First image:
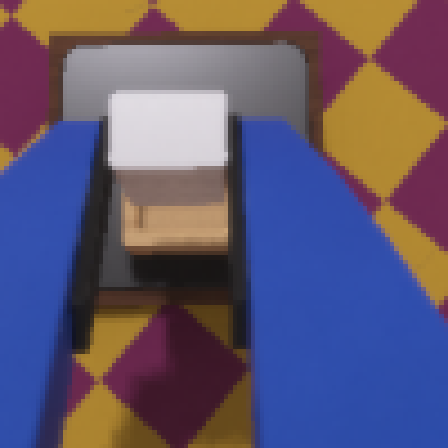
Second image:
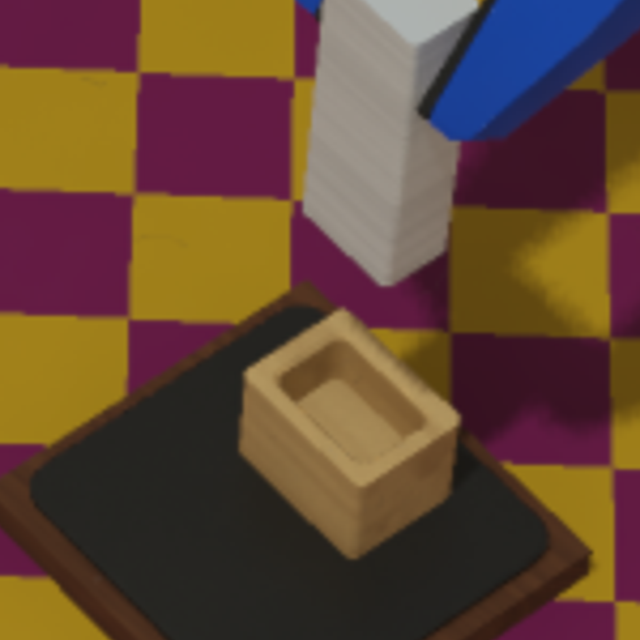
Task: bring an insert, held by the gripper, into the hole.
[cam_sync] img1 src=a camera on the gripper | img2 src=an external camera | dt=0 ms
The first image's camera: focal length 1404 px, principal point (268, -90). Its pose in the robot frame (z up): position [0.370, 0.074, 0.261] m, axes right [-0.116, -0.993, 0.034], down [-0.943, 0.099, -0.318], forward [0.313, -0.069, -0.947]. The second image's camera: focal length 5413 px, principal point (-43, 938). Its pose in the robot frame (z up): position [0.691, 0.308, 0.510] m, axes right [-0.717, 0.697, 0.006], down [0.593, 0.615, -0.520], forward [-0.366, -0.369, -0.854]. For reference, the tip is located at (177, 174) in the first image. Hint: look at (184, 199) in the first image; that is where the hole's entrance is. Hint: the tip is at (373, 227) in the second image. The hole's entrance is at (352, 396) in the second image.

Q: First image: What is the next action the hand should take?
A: It's lined up and straight, so slide it straight in.
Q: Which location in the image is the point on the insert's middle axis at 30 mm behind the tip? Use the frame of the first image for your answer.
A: (170, 141)
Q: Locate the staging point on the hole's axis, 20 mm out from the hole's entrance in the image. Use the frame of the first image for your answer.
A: (181, 183)
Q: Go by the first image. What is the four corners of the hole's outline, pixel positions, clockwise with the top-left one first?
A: (138, 169), (229, 167), (230, 229), (137, 231)
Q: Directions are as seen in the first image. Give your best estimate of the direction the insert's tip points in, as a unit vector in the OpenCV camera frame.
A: [-0.03, 0.32, 0.95]
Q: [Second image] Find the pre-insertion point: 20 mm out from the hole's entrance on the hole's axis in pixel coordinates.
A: (364, 286)
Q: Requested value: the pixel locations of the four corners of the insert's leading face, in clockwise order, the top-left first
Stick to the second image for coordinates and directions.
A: (298, 207), (362, 166), (449, 247), (385, 289)
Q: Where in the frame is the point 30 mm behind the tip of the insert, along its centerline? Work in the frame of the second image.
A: (395, 43)
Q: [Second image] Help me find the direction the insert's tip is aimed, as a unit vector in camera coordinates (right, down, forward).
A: [-0.01, 0.52, 0.85]
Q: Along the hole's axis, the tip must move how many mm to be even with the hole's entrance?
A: 30.5 mm
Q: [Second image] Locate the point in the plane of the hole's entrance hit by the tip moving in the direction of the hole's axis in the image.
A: (354, 398)
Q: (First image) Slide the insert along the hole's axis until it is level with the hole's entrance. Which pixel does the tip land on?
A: (182, 199)
